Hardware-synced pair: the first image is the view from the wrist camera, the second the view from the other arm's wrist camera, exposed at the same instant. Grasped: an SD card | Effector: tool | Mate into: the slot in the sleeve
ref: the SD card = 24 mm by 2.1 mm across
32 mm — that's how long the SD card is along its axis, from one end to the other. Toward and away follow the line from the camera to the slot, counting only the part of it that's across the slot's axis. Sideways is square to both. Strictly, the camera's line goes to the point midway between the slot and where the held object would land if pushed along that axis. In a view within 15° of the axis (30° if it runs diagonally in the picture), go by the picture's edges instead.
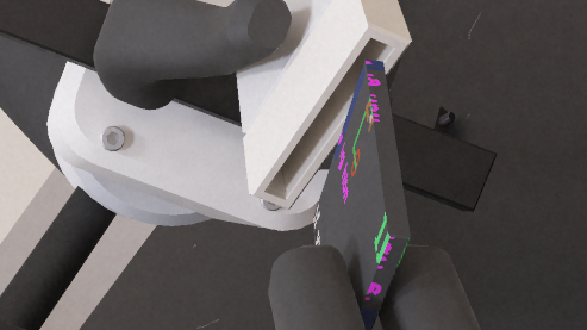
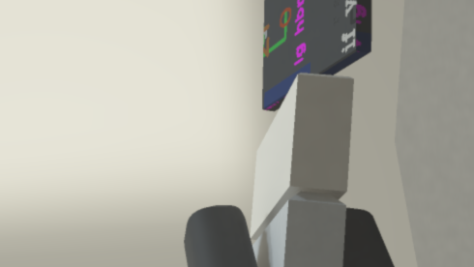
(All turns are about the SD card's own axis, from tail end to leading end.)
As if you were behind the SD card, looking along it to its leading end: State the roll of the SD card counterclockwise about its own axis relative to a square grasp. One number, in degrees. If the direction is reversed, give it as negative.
-5

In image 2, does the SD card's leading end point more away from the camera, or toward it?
Toward
